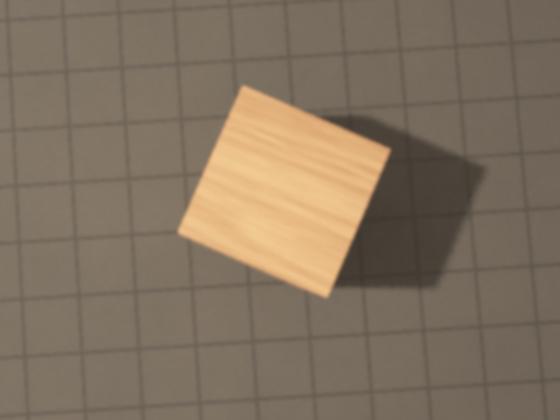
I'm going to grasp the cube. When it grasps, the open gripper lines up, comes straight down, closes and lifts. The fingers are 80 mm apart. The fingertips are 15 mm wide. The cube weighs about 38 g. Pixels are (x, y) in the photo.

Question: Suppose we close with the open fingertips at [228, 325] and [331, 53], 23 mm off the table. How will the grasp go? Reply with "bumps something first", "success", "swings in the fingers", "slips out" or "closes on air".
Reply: success
